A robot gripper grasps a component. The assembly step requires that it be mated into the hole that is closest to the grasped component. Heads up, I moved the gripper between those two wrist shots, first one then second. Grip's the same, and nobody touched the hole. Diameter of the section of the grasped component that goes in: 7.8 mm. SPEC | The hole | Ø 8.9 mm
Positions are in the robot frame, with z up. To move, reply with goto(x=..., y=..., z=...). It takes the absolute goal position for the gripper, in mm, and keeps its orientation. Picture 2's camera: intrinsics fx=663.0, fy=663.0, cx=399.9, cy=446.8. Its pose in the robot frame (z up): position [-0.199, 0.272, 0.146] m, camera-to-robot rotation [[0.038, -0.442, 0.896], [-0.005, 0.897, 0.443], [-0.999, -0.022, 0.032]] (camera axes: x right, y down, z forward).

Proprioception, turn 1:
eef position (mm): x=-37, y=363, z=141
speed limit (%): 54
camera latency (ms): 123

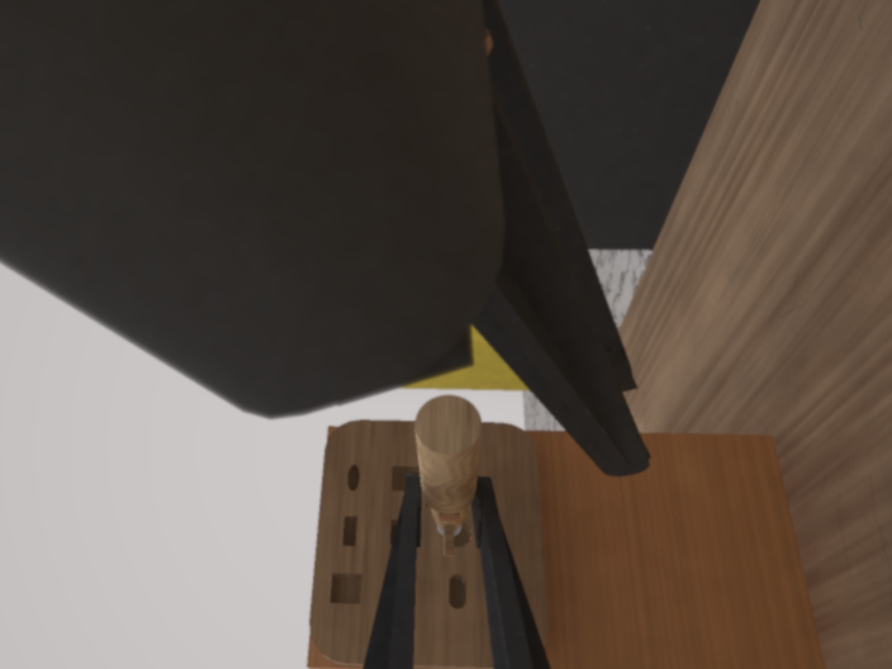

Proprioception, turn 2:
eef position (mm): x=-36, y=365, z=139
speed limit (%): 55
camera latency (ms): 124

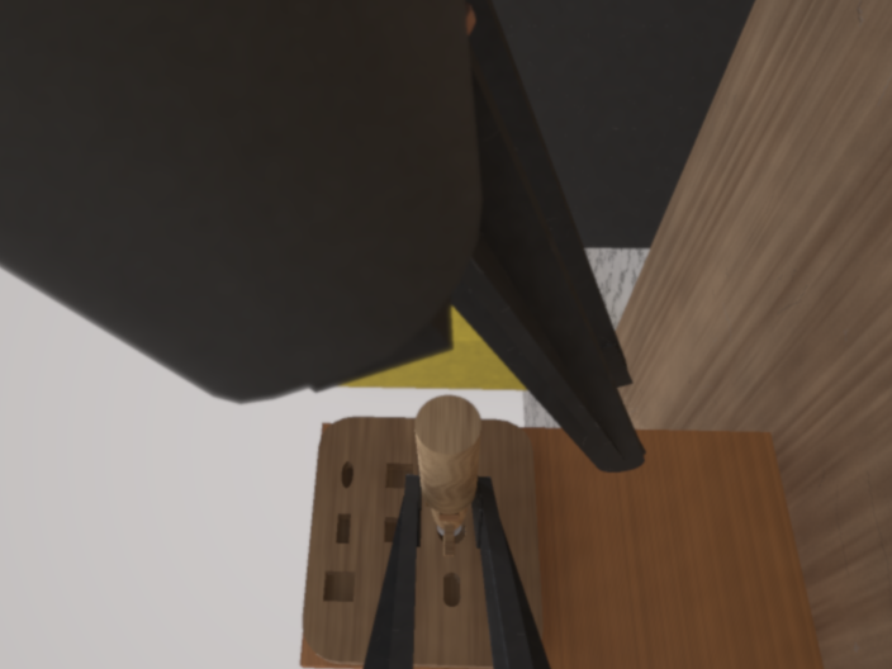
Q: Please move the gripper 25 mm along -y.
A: goto(x=-36, y=340, z=139)
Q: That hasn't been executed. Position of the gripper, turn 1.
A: x=-37, y=363, z=141
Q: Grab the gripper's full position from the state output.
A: x=-36, y=365, z=139
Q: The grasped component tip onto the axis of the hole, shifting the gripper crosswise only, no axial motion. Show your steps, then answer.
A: Now at x=-36, y=365, z=139
Move by x=1, y=-1, z=-1
x: -36 + 1 = -35
y: 365 - 1 = 364
z: 139 - 1 = 138
Final answer: goto(x=-35, y=364, z=138)
